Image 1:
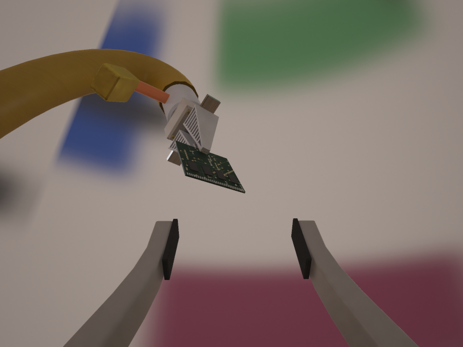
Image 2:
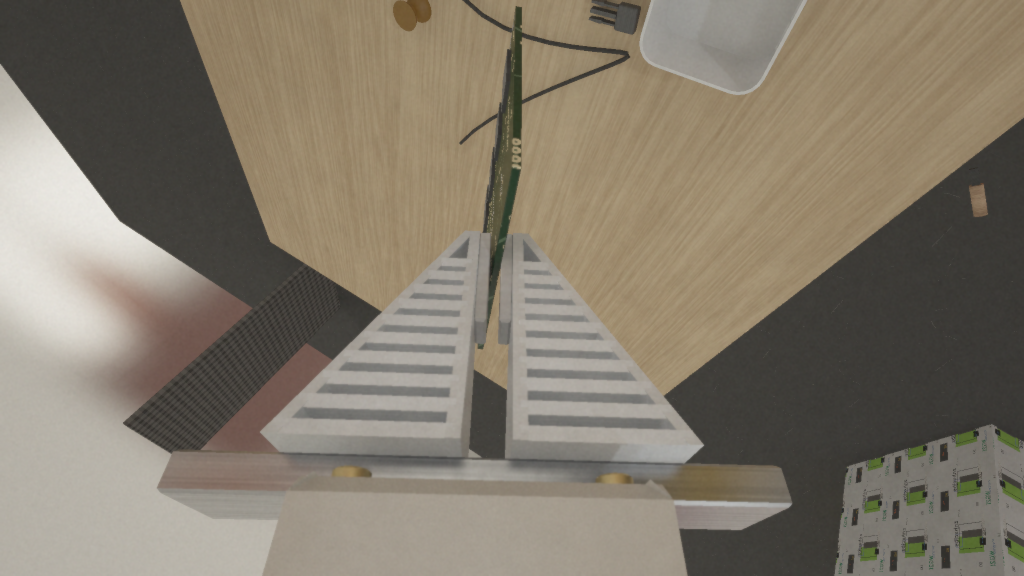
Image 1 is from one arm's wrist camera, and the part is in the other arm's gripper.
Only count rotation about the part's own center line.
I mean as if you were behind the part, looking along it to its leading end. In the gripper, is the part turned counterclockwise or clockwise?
clockwise
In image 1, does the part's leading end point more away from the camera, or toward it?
toward
